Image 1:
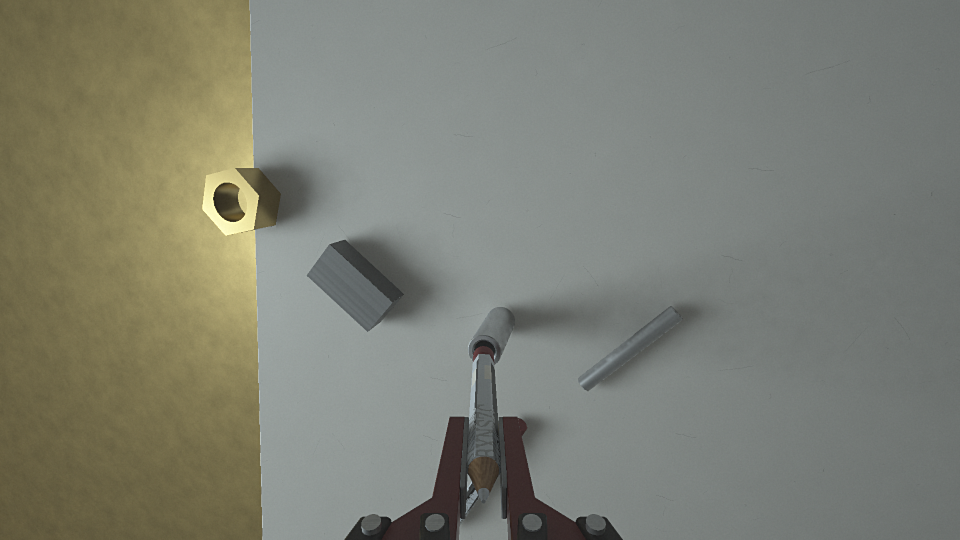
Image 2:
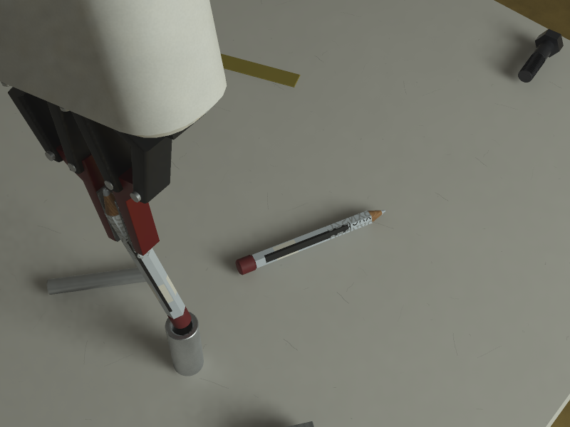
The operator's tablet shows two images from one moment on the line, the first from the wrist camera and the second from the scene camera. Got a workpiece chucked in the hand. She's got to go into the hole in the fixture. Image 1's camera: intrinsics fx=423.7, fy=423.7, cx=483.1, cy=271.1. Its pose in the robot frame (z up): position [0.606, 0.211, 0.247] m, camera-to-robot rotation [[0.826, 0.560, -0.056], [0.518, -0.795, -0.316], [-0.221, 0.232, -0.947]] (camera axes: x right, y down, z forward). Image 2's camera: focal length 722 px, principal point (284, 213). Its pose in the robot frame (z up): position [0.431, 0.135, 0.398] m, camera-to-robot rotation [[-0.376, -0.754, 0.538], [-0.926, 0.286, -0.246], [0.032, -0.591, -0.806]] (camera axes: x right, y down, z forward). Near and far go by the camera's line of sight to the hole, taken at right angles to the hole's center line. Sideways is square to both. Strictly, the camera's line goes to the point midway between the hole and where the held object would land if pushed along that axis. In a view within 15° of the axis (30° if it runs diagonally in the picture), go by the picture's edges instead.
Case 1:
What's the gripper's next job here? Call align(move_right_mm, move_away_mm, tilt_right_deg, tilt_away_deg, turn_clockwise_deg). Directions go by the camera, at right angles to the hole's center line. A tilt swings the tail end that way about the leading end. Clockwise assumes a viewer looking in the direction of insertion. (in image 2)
align(-0.7, -0.8, 12, -7, 0)
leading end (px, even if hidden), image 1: (483, 355)
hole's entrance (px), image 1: (484, 351)
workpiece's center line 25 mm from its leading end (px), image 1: (483, 374)
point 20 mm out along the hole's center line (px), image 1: (475, 368)
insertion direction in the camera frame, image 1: [0.22, -0.23, 0.95]
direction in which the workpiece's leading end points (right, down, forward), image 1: [0.00, -0.15, 0.99]
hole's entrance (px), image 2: (181, 324)
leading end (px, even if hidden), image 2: (182, 321)
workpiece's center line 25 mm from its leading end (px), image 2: (167, 295)
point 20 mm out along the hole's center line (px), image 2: (178, 306)
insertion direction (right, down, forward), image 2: [-0.03, 0.59, 0.81]
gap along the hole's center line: 2.6 mm
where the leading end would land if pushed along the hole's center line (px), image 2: (182, 323)
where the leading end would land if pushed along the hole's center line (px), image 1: (484, 353)
